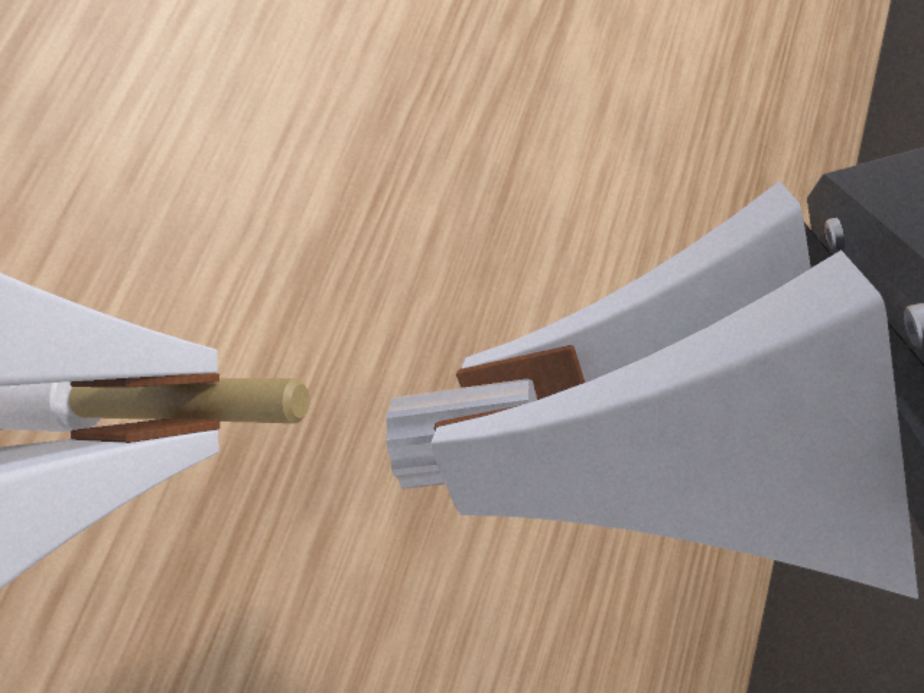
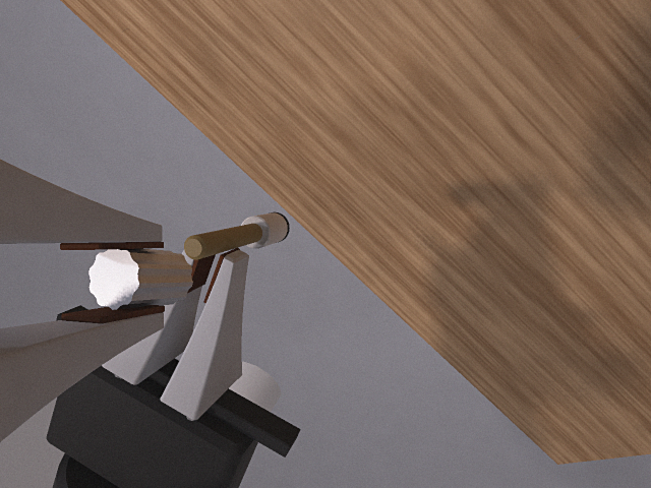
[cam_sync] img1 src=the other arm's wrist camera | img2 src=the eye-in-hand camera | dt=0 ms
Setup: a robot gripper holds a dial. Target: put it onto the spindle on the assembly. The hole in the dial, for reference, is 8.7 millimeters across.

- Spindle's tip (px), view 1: [300, 400]
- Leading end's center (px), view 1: [401, 442]
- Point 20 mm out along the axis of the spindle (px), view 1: [400, 402]
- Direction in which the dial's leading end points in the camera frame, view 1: [-0.97, 0.15, 0.20]
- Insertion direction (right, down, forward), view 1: [-0.94, 0.01, 0.34]
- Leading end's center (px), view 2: [170, 277]
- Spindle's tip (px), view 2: [193, 247]
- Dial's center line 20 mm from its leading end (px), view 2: [122, 278]
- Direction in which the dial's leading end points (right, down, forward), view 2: [0.31, 0.06, 0.95]
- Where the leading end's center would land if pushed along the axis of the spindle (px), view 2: [206, 265]
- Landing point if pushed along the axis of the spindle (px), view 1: [290, 438]
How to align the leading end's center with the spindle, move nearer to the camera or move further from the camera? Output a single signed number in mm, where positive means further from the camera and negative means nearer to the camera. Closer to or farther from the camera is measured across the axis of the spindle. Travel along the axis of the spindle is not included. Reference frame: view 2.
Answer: +3
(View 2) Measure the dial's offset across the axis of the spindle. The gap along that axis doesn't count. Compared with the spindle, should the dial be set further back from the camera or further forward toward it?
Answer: Further back
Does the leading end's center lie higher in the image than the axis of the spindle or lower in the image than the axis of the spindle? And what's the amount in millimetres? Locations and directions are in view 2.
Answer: Lower, 7 mm
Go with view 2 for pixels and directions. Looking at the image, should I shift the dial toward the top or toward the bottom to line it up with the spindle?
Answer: Shift it toward the top of the image.
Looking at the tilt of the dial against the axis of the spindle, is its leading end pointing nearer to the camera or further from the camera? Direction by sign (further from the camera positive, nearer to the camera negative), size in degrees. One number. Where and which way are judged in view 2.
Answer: -1
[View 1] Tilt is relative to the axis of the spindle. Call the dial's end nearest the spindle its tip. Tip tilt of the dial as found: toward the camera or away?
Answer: As found, the tip is tilted 7° toward the camera.
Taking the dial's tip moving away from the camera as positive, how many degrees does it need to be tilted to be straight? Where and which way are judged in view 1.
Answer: 7°
